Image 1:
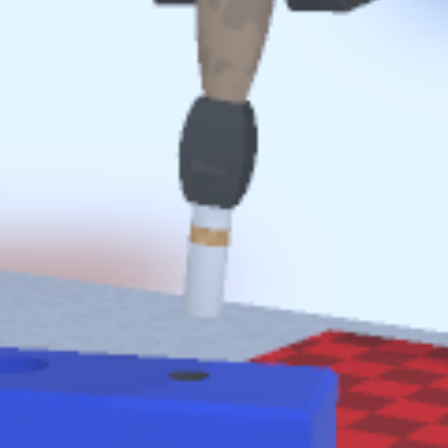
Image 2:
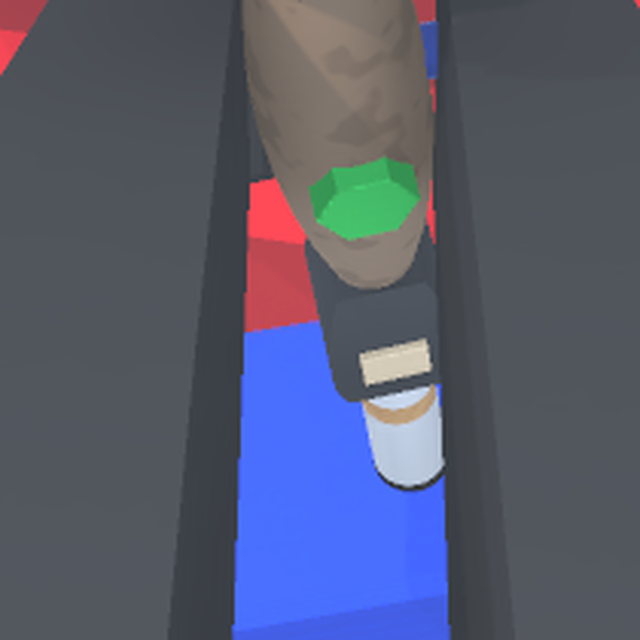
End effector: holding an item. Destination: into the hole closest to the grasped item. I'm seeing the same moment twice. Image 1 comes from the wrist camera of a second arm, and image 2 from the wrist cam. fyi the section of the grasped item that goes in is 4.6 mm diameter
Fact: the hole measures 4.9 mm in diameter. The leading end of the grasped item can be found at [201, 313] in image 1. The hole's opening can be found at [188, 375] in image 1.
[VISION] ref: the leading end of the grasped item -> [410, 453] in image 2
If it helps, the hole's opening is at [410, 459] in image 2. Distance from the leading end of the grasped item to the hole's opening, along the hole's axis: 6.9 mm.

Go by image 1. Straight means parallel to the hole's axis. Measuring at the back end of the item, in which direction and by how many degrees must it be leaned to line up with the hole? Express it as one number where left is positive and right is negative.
+6°
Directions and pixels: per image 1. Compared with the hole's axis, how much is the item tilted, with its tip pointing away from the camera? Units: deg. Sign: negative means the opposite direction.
1
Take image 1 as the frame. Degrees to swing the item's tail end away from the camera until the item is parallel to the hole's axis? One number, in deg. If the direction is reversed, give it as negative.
1
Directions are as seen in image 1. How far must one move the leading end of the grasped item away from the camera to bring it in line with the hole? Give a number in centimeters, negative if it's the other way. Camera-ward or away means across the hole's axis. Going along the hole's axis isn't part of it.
-0.3
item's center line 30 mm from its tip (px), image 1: [229, 48]
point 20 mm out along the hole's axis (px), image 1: [187, 203]
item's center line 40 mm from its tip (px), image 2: [341, 94]
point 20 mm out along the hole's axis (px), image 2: [417, 297]
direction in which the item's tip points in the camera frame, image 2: [0.11, 0.58, 0.81]
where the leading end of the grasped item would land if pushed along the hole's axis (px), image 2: [408, 505]
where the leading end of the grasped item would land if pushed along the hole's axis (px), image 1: [201, 369]
